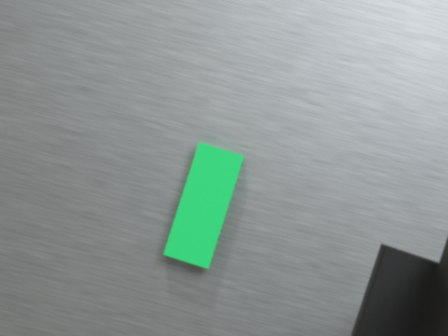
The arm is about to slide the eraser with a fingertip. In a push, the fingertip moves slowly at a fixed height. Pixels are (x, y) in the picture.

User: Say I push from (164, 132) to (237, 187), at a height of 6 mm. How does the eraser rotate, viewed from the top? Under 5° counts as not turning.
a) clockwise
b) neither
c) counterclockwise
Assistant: a
